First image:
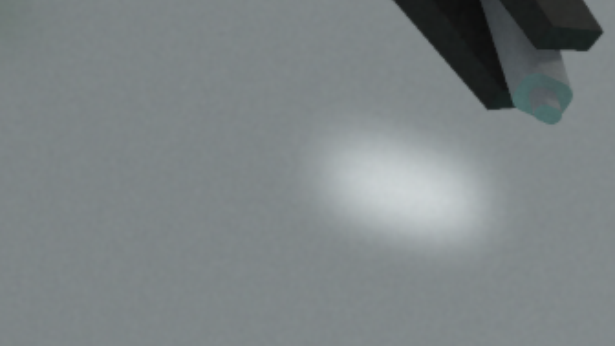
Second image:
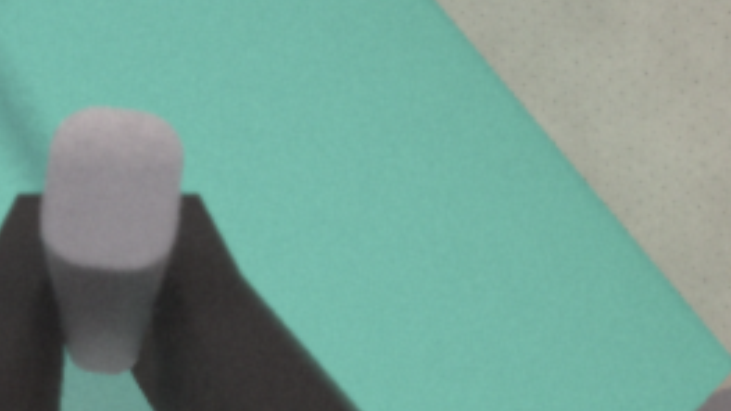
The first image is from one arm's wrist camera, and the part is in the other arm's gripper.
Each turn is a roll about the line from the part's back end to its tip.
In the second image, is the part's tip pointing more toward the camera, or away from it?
away
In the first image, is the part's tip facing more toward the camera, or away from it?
toward
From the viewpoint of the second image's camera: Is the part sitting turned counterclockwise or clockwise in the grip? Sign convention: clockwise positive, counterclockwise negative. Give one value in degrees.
+6.6
